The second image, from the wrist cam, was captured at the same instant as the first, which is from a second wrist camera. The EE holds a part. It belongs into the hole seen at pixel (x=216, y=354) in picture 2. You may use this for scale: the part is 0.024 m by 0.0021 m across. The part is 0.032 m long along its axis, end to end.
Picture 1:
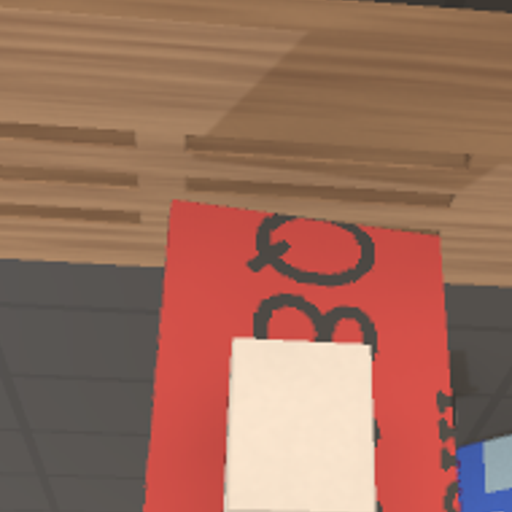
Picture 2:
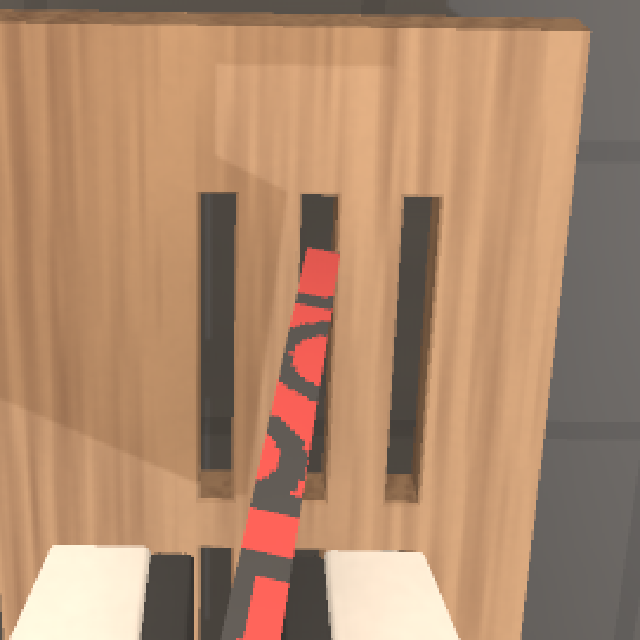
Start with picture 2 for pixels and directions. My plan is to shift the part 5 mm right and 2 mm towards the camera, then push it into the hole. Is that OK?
No. That move goes the wrong way. Tilt the part's rear end 9° right, pivoting on its leading end. Roll it 7° counterclockwise, as seen from its rear end. Move the part 5 mm left and 2 mm towards the camera. Then push it straight in.

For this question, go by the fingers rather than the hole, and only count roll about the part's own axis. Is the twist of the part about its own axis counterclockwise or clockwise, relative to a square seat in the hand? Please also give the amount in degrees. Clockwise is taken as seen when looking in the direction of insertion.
clockwise, 7°

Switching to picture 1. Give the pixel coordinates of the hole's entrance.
[329, 153]

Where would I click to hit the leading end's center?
[306, 223]

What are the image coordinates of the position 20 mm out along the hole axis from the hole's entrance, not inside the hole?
[327, 369]

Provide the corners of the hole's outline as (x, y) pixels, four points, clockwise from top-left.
[187, 136], [471, 155], [465, 170], [187, 151]

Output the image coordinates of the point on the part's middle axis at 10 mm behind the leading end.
[305, 318]

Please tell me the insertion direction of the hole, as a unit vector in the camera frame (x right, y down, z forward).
[0.00, -0.90, 0.43]

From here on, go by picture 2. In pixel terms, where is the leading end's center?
[297, 407]

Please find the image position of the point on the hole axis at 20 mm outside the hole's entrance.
[205, 569]

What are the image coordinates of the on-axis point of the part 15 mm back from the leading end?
[266, 576]

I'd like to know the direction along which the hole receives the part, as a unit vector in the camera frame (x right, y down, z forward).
[0.02, -0.30, 0.95]

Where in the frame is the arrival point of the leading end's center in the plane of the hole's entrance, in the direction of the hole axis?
[294, 373]

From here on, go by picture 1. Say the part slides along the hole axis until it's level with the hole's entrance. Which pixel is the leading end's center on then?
[307, 185]

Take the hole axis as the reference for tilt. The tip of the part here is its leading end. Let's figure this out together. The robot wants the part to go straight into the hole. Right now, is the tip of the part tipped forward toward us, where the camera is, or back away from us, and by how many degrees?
Back away from us, 9 degrees.
